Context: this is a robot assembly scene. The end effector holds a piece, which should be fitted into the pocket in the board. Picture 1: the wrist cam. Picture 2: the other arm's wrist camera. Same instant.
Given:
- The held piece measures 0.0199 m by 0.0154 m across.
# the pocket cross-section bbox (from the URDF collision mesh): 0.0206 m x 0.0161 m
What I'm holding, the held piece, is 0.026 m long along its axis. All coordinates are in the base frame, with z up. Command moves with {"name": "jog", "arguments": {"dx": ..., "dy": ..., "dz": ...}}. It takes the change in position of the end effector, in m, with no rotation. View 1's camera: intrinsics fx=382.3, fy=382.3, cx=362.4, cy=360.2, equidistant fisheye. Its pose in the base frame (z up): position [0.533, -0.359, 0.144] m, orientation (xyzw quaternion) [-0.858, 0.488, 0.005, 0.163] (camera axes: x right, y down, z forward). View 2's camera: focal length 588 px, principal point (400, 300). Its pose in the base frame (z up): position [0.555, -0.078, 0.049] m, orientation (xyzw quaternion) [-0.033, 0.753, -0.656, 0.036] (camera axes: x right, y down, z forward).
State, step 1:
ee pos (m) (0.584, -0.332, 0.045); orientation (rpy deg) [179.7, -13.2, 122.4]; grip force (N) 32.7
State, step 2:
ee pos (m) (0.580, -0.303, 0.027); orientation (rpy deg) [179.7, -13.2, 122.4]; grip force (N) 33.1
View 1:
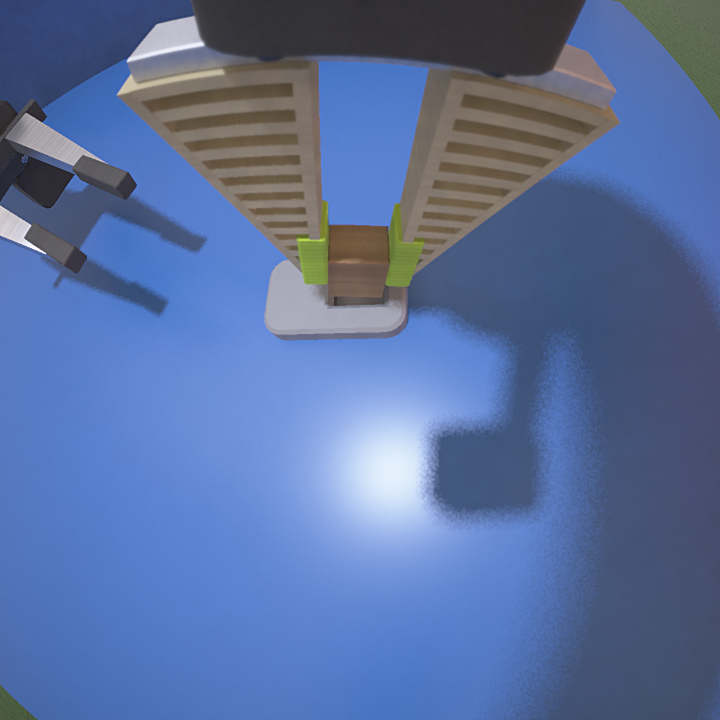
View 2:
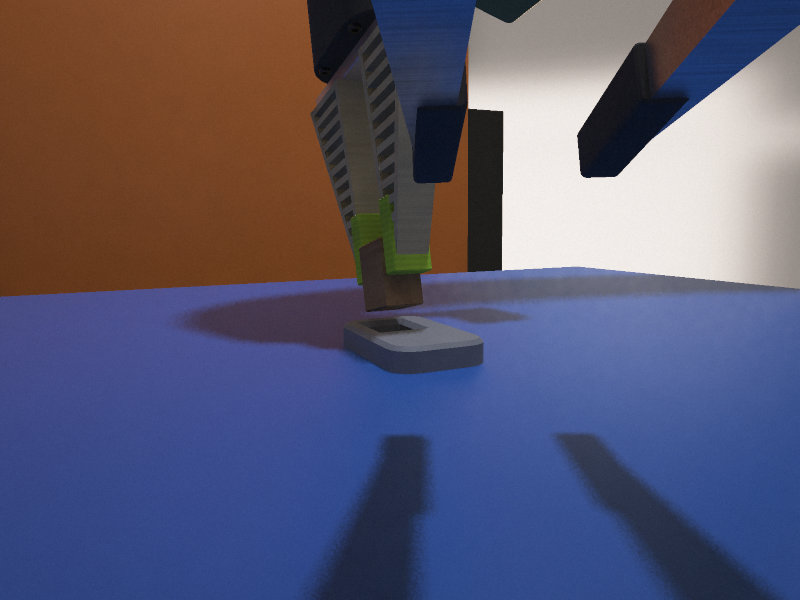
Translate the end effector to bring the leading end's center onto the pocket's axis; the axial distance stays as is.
{"name": "jog", "arguments": {"dx": 0.001, "dy": 0.000, "dz": 0.000}}
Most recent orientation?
[179.7, -13.2, 122.4]
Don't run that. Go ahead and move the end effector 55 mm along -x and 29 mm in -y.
{"name": "jog", "arguments": {"dx": -0.055, "dy": -0.029, "dz": 0.000}}
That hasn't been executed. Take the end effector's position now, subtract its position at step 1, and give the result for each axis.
(-0.004, 0.029, -0.018)
